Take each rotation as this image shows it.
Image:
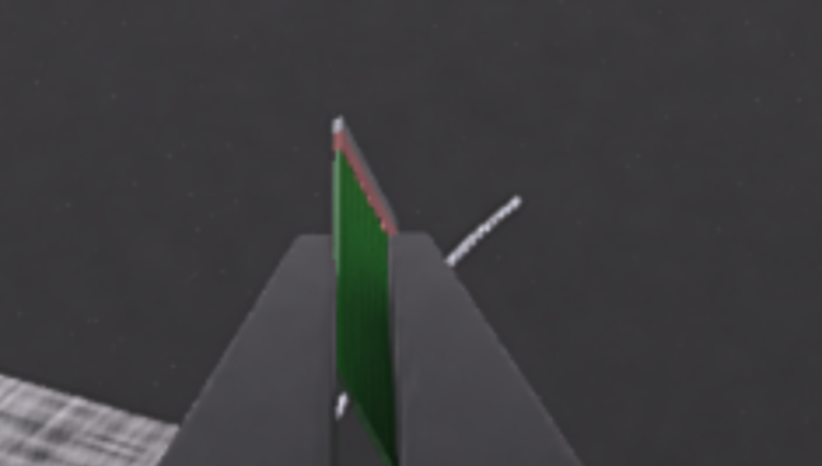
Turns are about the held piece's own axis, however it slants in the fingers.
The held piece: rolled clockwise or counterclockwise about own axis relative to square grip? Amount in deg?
26° counterclockwise
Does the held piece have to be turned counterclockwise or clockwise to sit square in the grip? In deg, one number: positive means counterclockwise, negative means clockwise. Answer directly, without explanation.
-26
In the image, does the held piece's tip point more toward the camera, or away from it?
Away
